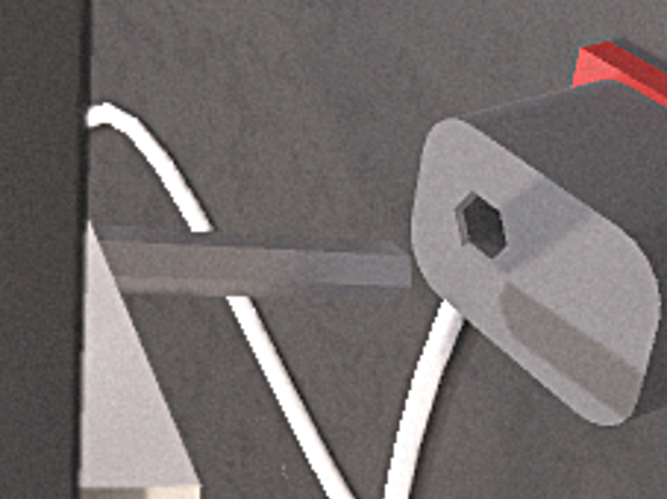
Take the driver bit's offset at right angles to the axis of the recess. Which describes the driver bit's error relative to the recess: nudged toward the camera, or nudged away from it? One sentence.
It's nudged away from the camera.
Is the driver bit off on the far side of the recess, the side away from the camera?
Yes
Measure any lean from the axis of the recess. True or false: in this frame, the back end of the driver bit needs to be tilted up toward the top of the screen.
False
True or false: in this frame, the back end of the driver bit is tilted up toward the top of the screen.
True
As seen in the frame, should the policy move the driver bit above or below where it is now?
Above
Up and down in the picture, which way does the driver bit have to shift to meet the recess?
Up
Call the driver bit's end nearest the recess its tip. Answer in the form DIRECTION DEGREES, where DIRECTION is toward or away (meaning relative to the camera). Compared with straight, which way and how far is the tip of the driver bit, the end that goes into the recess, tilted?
away 13
